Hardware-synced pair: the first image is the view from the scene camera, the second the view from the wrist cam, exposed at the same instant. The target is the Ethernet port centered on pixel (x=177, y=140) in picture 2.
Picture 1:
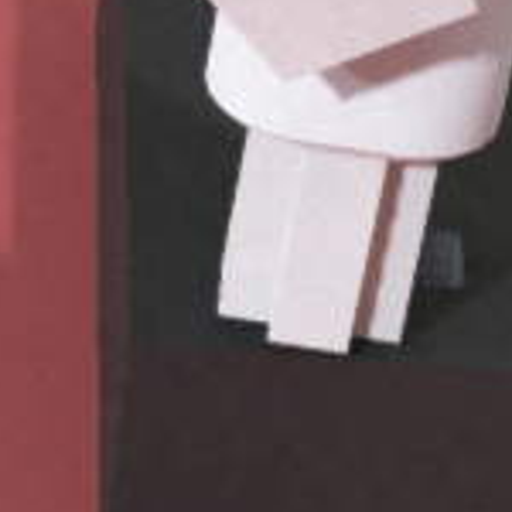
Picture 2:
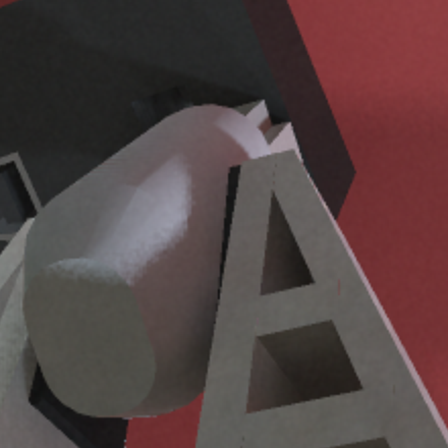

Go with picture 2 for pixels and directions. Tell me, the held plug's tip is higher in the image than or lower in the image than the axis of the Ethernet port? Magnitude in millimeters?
lower, 0.9 mm

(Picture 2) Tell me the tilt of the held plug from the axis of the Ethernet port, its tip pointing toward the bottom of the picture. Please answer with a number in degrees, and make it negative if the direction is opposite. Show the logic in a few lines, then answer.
Tip at (252, 153)
30 mm back along its center line: (171, 244)
If it were straight, that would be at (169, 263)
The difference has a component of 18.6 px toward the top of the picture
At about 10.75 px/mm, that's 18.6 / 10.75 = 1.7 mm
Its rear end leans asin(1.7 / 30) = 3° that way, so its tip points toward the bottom of the picture
Final answer: 3

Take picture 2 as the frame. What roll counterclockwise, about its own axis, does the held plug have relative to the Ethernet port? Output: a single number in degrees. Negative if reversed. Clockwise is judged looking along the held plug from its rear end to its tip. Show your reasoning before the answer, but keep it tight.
Across its tip, its midline runs from (237, 106) to (267, 199)
Matched to the Ethernet port, that would run from (234, 107) to (270, 198)
So it's rolled about 4° clockwise
Final answer: -4

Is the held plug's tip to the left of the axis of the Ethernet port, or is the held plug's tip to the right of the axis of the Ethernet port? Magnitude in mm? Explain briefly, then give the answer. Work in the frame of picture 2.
Tip at (252, 153), Ethernet port at (177, 140)
Gap along the axis ≈ 0.5 mm
Pushed straight in, it lands at (253, 151)
Its miss has a component of 76.5 px right
Scale that way ≈ 8.21 px/mm
Offset = 76.5 / 8.21 = 9.3 mm
Final answer: right, 9.3 mm
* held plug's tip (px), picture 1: (309, 304)
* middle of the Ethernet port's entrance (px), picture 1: (369, 253)
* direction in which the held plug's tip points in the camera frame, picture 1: [-0.10, 0.80, 0.59]
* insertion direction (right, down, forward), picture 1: [-0.05, 0.82, 0.57]
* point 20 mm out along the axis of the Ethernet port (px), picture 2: (113, 202)
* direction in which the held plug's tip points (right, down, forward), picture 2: [0.15, -0.14, 0.98]
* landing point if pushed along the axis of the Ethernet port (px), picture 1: (308, 311)
